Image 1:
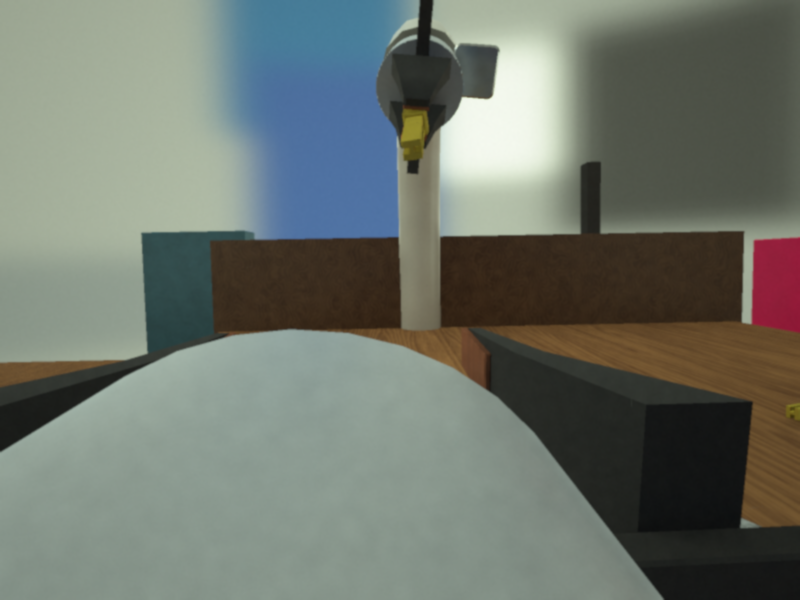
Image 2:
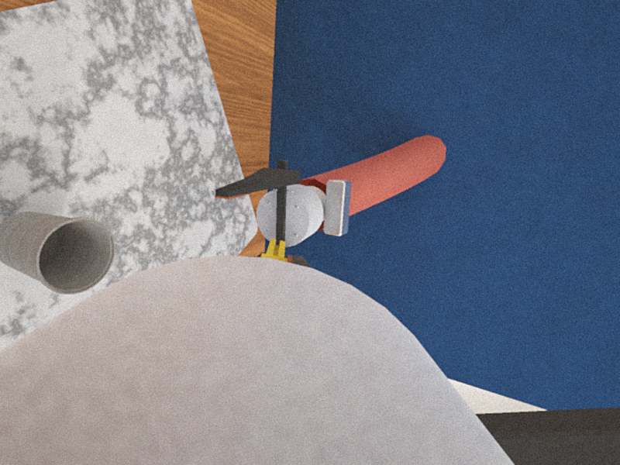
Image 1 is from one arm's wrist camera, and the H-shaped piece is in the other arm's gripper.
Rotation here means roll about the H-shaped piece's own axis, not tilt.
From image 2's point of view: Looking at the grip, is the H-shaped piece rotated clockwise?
Yes
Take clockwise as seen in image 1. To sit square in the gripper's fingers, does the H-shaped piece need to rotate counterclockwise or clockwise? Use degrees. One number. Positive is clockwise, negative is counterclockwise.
14
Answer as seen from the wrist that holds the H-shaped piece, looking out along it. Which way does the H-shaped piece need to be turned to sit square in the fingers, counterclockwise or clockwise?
Counterclockwise
